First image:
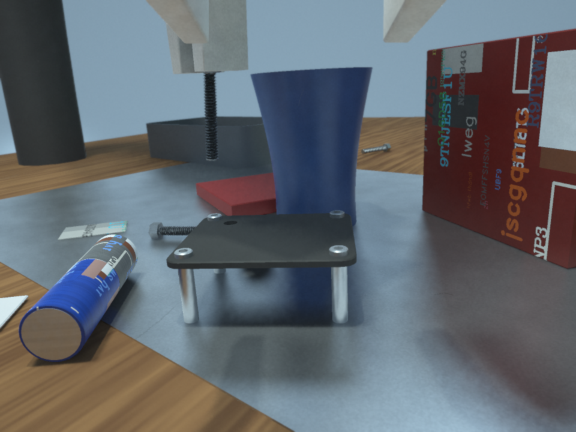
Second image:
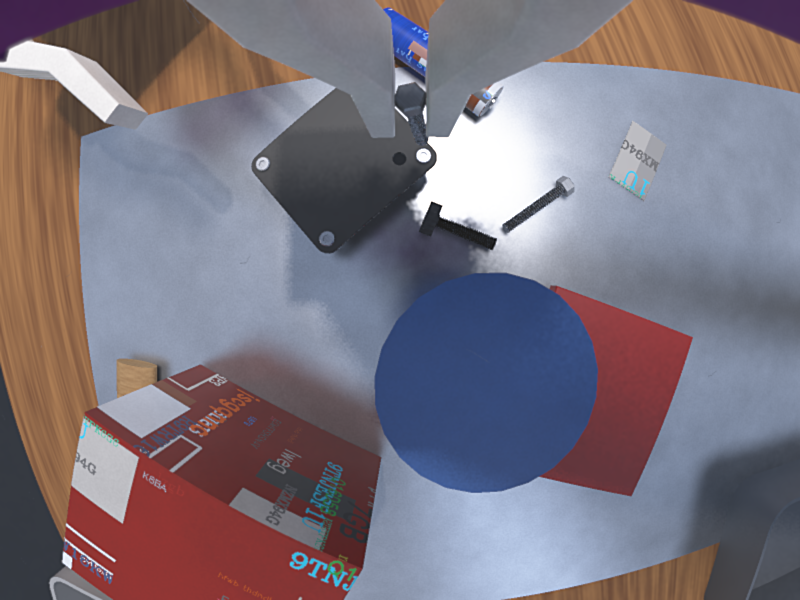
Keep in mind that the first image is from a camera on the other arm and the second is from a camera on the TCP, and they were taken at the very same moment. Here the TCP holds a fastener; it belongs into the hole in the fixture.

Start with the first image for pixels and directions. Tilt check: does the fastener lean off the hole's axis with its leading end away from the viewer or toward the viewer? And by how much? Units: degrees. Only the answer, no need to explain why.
Away, 5.1°

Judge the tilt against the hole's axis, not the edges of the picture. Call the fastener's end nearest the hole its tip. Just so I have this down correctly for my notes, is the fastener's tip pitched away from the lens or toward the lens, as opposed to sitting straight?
Away

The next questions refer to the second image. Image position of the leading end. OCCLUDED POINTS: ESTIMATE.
[422, 139]

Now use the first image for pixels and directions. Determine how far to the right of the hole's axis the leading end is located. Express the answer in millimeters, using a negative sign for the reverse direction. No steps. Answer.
-4.7

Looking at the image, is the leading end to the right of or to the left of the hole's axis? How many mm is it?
Left, 4.7 mm

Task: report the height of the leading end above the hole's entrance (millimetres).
24.6 mm

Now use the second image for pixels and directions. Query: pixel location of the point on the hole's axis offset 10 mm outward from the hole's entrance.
[398, 151]

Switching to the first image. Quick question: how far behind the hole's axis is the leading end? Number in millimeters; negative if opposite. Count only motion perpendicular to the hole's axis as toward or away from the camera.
6.7

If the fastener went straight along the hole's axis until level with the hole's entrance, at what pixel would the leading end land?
[218, 219]

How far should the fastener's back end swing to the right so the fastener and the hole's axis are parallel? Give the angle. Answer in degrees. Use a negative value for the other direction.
-3.8

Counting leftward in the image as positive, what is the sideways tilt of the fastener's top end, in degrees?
-3.8°

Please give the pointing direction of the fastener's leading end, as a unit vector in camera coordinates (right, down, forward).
[-0.02, 0.93, 0.35]

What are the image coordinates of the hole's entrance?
[230, 222]

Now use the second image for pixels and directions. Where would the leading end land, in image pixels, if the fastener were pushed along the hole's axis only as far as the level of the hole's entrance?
[420, 158]

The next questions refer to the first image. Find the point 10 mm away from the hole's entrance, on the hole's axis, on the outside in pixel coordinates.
[228, 198]

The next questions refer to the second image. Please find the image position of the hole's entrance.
[399, 158]

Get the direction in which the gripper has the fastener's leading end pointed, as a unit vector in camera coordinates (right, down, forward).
[0.13, -0.05, 0.99]

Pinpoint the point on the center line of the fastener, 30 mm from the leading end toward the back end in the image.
[412, 106]

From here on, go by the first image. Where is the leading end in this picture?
[212, 159]
